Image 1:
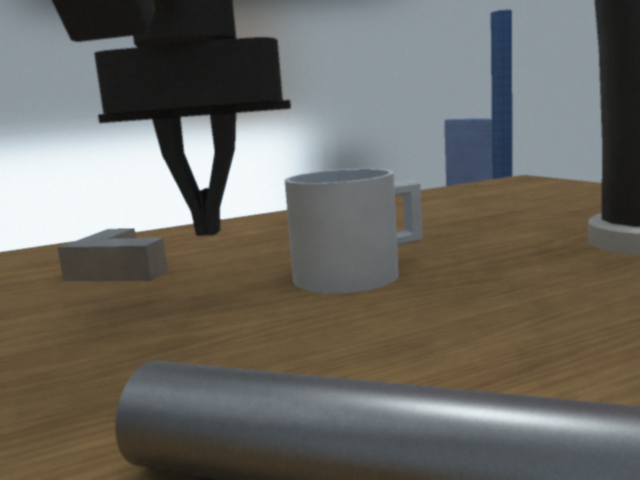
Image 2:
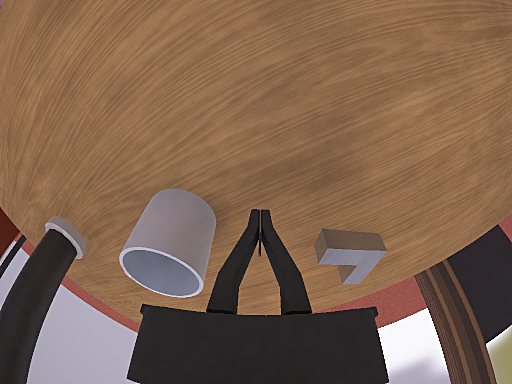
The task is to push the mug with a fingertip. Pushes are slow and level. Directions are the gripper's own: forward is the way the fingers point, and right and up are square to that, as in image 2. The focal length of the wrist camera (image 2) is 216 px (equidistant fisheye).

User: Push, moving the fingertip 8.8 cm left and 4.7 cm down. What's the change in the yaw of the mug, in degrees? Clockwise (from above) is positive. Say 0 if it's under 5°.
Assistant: 0
